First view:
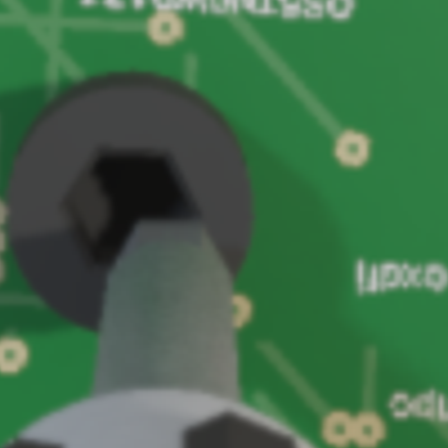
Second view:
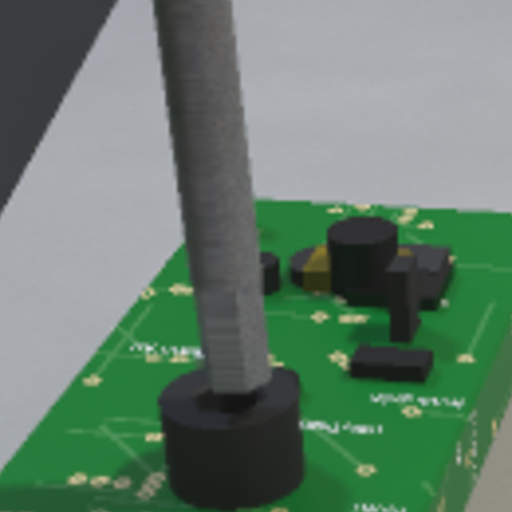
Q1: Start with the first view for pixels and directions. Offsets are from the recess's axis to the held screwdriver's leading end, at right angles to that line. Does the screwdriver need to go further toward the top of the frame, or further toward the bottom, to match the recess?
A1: Further toward the top
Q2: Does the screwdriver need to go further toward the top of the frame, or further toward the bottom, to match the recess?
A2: Further toward the top
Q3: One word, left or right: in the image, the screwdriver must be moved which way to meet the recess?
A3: left
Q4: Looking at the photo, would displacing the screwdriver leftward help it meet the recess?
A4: Yes
